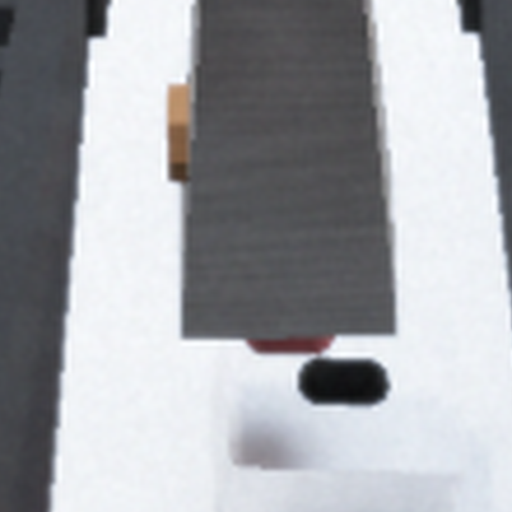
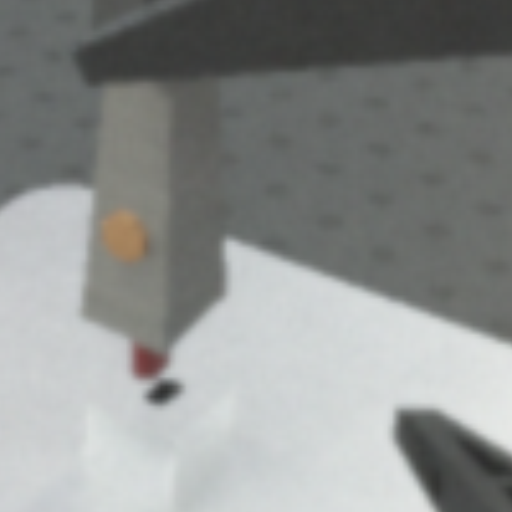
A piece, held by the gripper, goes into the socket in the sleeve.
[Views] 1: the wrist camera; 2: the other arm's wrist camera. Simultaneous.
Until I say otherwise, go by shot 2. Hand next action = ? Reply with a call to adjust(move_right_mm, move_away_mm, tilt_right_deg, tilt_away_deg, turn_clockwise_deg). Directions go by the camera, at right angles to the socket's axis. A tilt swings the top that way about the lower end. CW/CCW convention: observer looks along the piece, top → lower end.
adjust(1.8, 3.8, 3, 5, -2)
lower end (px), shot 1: [288, 334]
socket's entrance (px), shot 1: [343, 381]
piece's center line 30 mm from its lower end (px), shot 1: [283, 67]
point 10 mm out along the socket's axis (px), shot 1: [360, 303]
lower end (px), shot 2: [151, 367]
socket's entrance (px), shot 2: [163, 392]
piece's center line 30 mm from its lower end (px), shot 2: [159, 158]
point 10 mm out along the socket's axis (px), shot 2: [171, 326]
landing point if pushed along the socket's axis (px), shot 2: [146, 409]
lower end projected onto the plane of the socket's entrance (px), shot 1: [280, 383]
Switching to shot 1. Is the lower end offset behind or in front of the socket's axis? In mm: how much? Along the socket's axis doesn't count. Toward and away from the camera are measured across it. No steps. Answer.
in front, 1 mm
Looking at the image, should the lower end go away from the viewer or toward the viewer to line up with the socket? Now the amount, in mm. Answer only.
away, 1 mm
